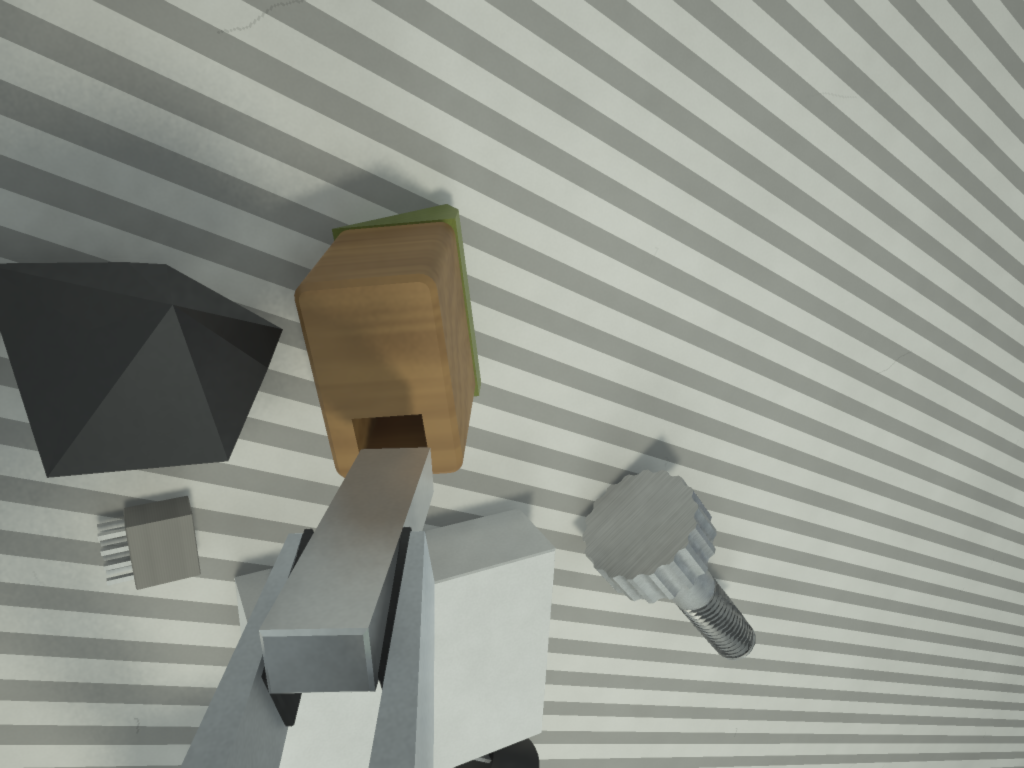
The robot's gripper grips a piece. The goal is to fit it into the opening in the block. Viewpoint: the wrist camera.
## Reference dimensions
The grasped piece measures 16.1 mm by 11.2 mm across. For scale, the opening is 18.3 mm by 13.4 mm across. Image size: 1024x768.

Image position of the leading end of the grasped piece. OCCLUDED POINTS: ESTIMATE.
(398, 469)
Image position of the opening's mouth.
(391, 438)
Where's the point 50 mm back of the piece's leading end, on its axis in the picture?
(348, 588)
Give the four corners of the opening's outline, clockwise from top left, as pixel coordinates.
(351, 418), (421, 413), (429, 458), (361, 462)
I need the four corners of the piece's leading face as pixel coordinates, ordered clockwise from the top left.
(364, 450), (428, 449), (431, 487), (368, 489)
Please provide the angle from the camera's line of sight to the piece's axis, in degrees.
25.9°
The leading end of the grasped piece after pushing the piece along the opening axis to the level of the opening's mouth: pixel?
(411, 423)
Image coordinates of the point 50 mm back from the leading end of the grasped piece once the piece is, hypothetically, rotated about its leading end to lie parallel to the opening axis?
(351, 628)
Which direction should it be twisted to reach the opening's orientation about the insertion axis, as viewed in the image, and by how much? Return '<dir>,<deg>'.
counterclockwise,2.9
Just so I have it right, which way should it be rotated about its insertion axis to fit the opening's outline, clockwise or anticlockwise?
Anticlockwise
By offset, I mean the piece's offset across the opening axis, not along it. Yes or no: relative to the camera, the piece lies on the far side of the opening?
No
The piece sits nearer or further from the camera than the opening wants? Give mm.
Nearer, 6.1 mm.
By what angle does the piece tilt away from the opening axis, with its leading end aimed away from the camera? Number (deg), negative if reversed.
9.5
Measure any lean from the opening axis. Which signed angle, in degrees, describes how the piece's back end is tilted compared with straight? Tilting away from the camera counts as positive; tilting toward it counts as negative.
-9.5°
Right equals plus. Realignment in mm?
-3.9 mm
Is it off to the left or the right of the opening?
right
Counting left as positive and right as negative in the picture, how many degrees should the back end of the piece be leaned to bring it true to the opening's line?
-3.0°
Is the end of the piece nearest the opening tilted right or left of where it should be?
right
